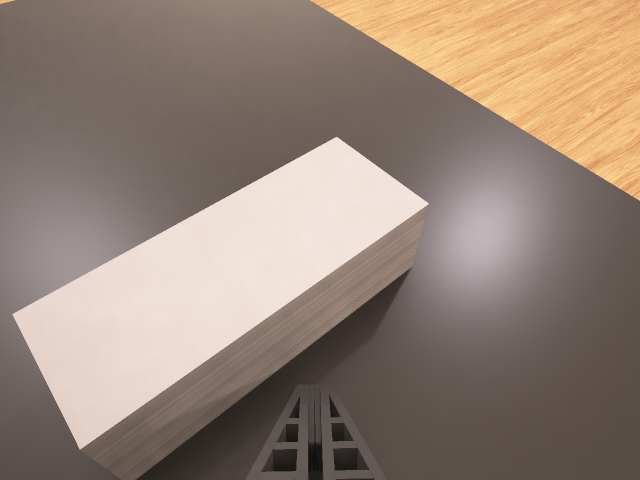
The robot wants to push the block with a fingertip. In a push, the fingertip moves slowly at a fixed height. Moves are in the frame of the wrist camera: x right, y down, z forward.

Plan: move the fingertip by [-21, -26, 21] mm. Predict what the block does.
It slides along with almost no turn.
